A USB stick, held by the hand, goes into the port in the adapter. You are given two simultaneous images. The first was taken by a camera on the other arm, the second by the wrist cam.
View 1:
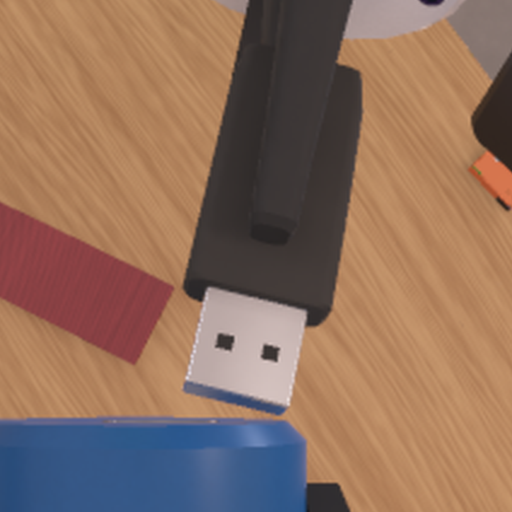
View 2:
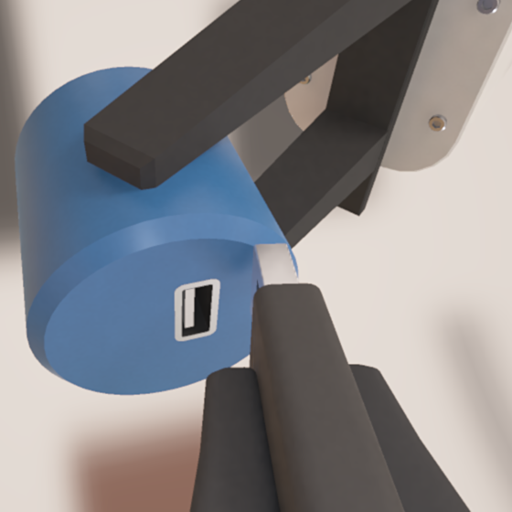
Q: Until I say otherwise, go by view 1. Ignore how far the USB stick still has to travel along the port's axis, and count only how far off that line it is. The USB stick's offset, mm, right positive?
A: 8.8 mm
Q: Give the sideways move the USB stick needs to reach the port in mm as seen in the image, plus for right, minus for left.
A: -8.8 mm
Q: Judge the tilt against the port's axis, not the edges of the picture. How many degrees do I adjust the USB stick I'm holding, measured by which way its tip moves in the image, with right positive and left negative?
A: 12.3°
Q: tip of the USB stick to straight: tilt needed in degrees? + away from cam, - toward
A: +15.5°
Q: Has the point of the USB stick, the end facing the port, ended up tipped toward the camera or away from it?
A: Toward the camera
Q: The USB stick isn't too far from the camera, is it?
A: No, it isn't.
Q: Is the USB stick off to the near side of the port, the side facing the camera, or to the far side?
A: near
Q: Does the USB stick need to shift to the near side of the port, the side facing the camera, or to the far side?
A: far
